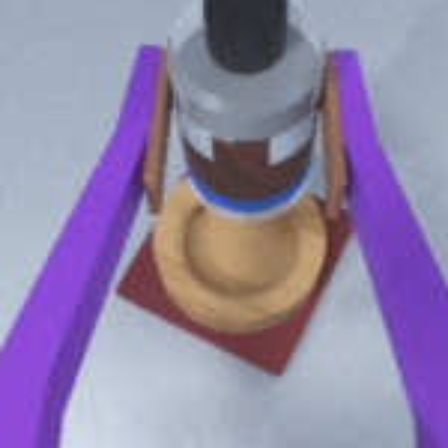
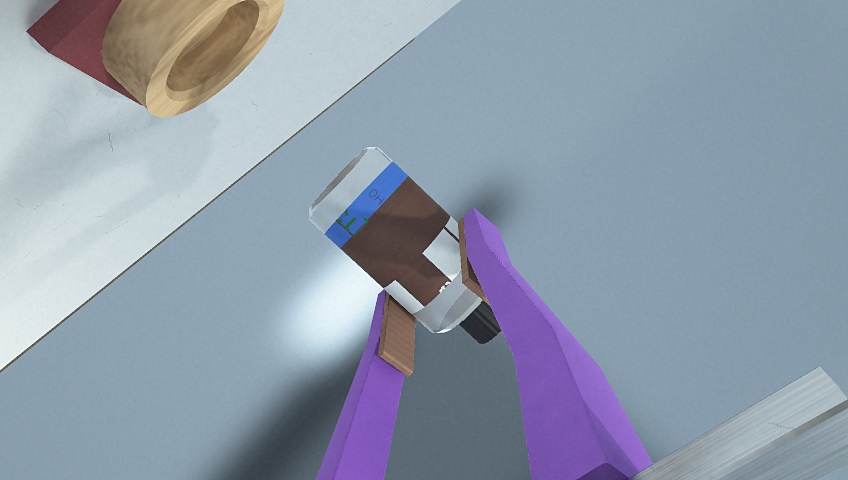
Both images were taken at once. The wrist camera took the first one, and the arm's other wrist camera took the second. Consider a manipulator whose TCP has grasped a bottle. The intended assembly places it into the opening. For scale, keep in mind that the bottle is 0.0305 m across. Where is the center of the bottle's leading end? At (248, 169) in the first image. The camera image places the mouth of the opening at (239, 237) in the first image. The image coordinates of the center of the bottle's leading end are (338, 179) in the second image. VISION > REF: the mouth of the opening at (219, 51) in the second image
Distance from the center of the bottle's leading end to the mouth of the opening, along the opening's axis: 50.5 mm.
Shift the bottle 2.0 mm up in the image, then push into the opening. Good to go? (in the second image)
Yes. It's already straight, so go ahead.
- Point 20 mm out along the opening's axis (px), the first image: (239, 213)
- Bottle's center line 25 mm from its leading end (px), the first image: (247, 120)
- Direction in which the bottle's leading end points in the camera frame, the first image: [0.02, 0.52, 0.85]
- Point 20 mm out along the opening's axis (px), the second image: (269, 101)
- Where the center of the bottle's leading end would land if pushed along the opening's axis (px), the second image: (215, 57)
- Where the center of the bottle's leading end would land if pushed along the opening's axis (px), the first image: (246, 237)
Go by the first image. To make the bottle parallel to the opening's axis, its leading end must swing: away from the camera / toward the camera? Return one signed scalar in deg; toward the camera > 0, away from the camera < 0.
-0.8
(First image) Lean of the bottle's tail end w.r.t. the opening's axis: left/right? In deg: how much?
1.3° left
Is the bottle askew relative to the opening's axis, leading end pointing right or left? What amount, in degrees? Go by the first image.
1.3° right
